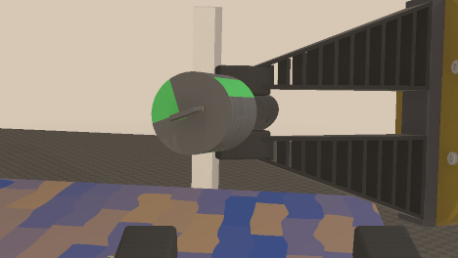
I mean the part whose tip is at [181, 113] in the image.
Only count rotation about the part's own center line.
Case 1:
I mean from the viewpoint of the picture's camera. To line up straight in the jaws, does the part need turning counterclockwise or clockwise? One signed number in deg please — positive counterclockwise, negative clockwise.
-18
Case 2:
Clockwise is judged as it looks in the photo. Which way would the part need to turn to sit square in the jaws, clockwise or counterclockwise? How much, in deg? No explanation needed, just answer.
Clockwise, 18°
